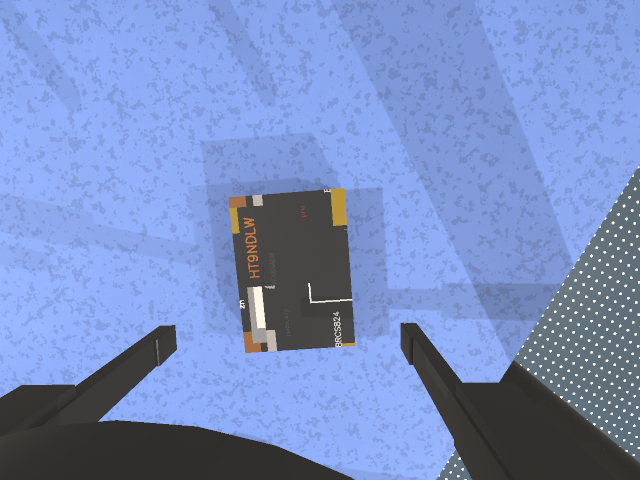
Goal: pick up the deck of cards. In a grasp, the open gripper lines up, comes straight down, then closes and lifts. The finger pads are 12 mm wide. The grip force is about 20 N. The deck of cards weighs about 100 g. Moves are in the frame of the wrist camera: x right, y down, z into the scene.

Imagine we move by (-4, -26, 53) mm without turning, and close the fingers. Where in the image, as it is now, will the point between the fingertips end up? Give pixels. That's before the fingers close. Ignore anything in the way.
(290, 268)

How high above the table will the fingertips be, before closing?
10 mm

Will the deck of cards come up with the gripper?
Yes.

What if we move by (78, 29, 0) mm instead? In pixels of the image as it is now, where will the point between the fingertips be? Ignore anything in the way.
(458, 400)

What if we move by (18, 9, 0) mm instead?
(326, 355)

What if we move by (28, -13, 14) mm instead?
(346, 302)

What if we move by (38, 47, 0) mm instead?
(372, 440)

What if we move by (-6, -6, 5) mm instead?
(274, 320)

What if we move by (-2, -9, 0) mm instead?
(284, 316)

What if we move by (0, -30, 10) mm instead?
(290, 268)

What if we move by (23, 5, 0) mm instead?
(338, 346)
